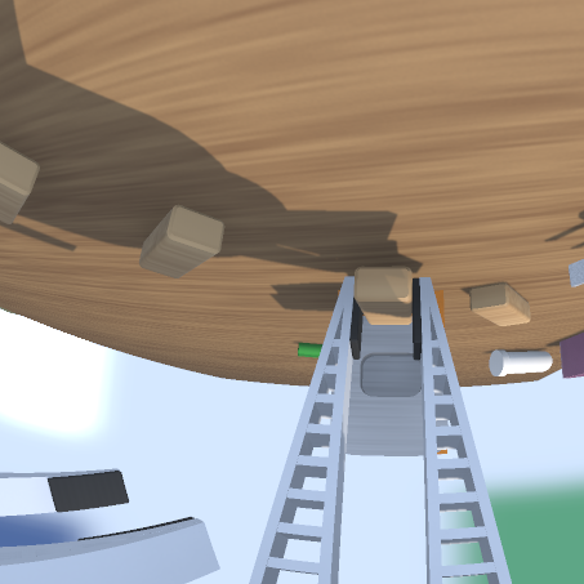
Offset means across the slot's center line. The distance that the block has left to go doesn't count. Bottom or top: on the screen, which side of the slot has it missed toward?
top
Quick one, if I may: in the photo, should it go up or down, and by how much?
Down, 21.8 mm
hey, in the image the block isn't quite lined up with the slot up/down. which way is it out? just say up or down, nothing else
up
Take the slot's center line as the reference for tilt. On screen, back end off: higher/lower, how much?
Lower, 2°
